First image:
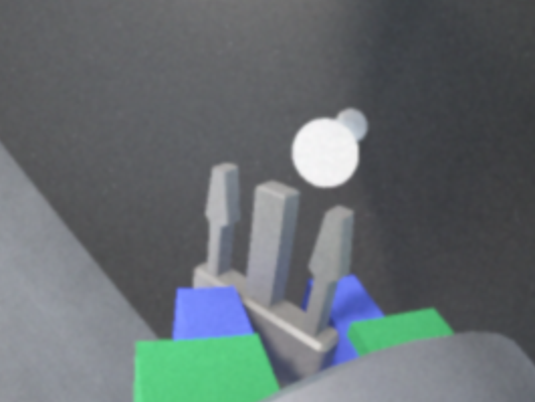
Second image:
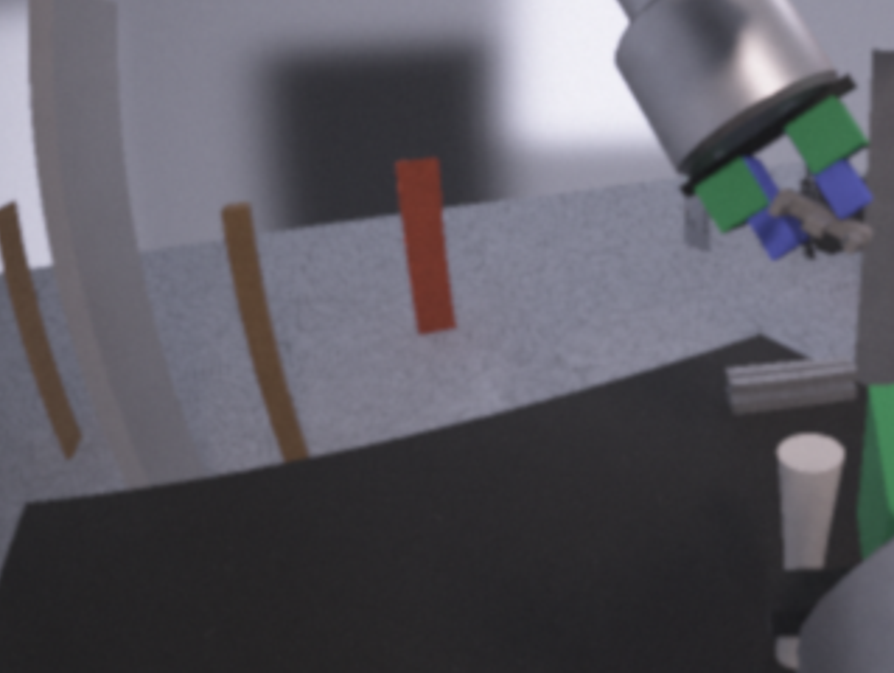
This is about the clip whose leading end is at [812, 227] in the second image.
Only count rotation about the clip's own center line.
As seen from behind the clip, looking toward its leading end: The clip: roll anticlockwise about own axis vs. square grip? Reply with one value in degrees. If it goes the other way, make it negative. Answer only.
-31
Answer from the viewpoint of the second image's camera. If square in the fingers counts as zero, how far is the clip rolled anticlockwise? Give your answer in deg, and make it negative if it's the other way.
31
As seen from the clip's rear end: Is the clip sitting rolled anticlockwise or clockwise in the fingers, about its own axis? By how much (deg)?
clockwise, 31°
